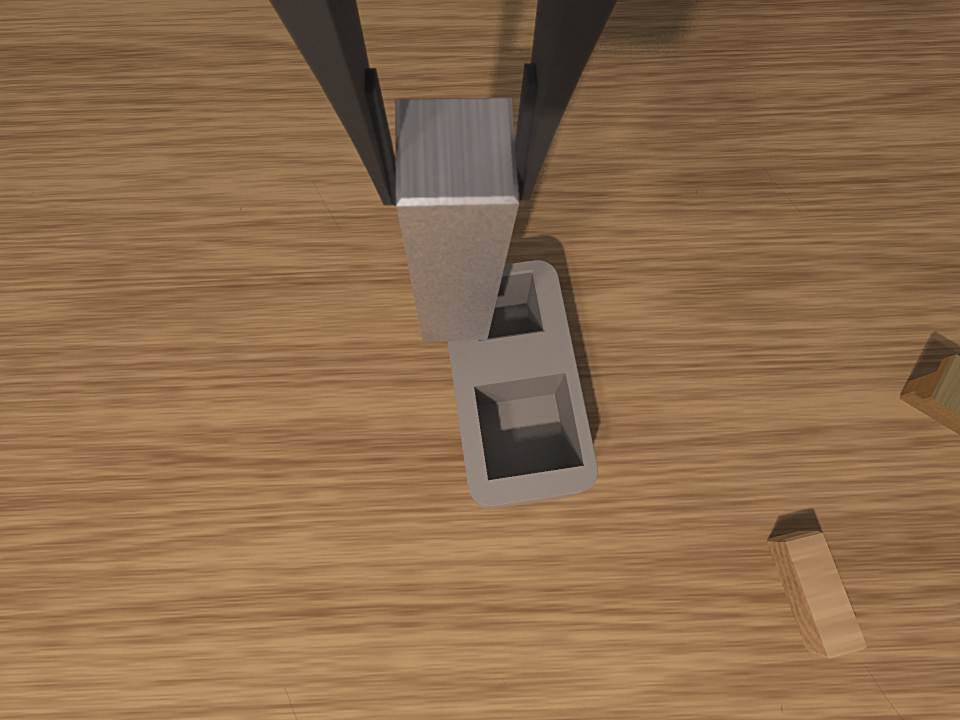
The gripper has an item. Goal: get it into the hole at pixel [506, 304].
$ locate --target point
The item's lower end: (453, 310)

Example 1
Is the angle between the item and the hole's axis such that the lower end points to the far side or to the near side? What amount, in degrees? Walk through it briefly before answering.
Lower end at (453, 310)
50 mm back along its center line: (454, 267)
If it were straight, that would be at (446, 259)
The difference has a component of 8.0 px to the near side
At about 2.55 px/mm, that's 8.0 / 2.55 = 3.1 mm
Its top leans asin(3.1 / 50) = 4° that way, so its lower end points to the far side
=> 4° to the far side
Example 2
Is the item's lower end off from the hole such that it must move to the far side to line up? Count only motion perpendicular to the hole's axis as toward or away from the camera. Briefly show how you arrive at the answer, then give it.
Lower end at (453, 310), hole at (506, 304)
Gap along the axis ≈ 25.0 mm
Pushed straight in, it lands at (456, 330)
Its miss has a component of 24.7 px to the near side
Scale that way ≈ 1.92 px/mm
Offset = 24.7 / 1.92 = 12.9 mm
=> Yes
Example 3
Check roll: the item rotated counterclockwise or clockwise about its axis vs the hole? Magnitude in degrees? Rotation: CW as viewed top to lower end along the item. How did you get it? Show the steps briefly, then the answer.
Across its lower end, its midline runs from (424, 311) to (482, 310)
Matched to the hole, that would run from (425, 314) to (482, 307)
So it's rolled about 6° clockwise
=> 6° clockwise
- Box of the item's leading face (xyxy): [424, 282, 484, 339]
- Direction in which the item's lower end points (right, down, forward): [-0.05, 0.23, 0.97]
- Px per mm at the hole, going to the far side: 1.9
